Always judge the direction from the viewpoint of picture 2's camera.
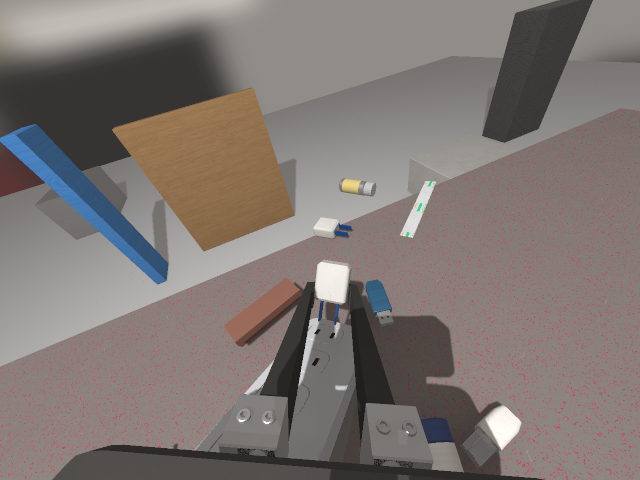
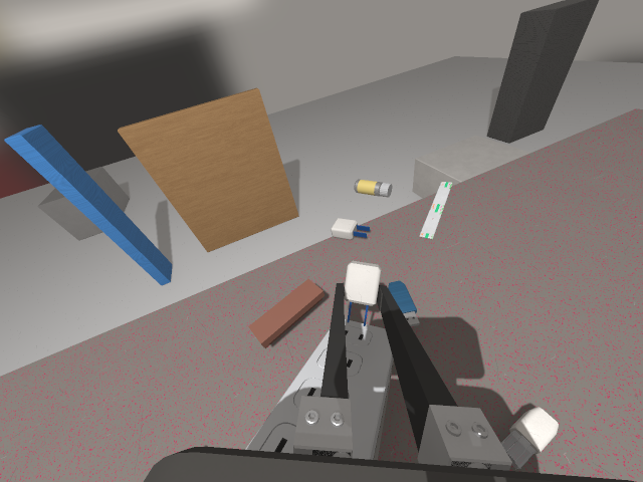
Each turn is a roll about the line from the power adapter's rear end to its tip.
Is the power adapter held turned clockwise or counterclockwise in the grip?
clockwise
